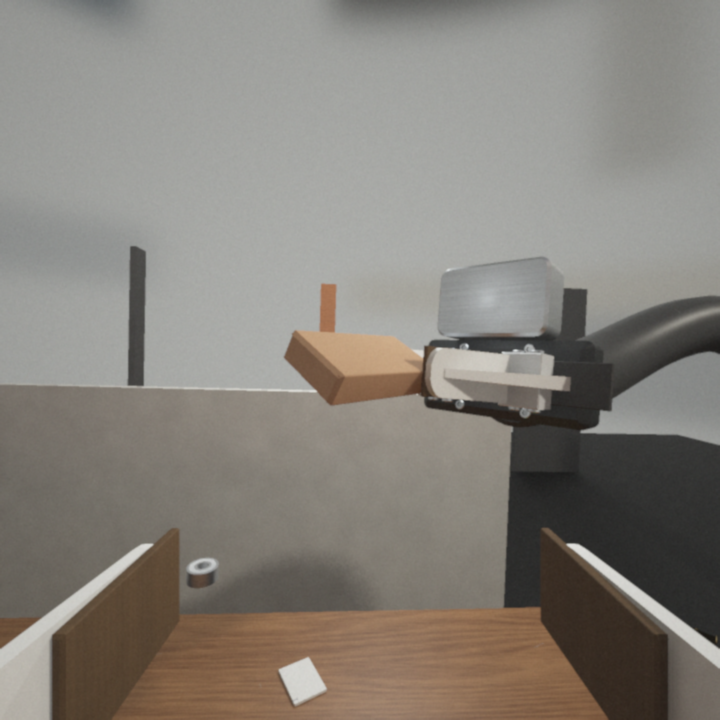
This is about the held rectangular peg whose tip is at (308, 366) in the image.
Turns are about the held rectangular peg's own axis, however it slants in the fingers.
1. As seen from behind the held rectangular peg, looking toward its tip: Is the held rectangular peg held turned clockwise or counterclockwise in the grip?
Counterclockwise
